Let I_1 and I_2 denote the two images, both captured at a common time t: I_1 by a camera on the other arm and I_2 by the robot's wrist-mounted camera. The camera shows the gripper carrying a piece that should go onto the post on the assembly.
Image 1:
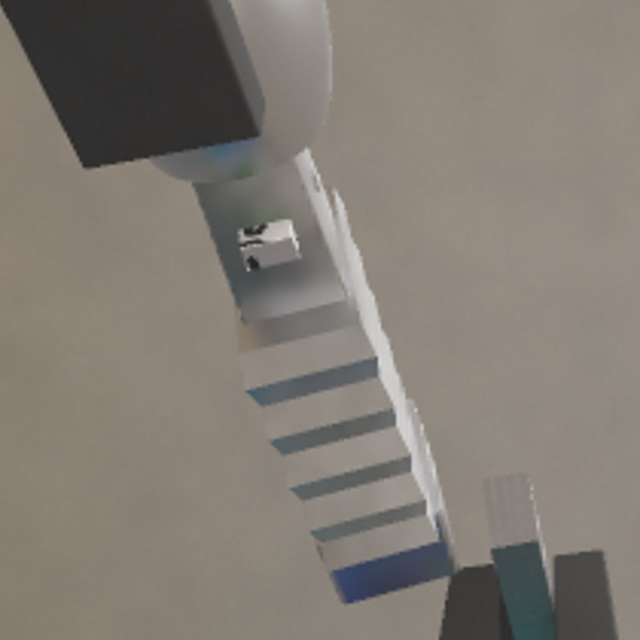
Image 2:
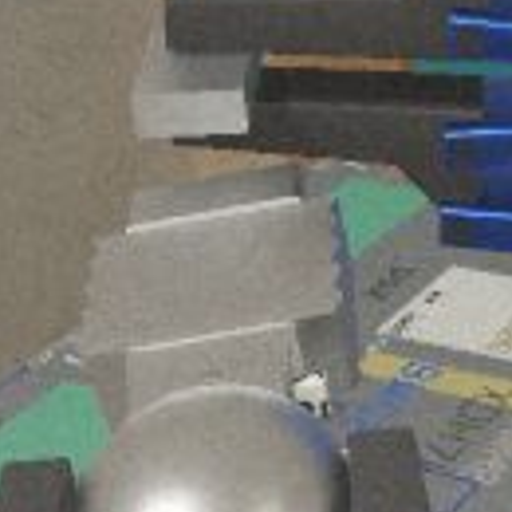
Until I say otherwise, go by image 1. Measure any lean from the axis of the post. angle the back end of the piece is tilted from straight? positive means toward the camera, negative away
+4°
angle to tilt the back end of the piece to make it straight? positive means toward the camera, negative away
-4°
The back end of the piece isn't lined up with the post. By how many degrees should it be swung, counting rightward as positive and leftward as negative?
+2°
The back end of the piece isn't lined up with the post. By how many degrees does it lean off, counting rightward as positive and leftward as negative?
-2°
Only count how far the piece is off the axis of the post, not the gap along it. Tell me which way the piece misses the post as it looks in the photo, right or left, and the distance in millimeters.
Left, 17 millimeters
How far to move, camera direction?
2 mm away from the camera.
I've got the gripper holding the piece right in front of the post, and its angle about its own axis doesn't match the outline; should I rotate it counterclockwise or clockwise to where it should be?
Rotate it 6° clockwise.
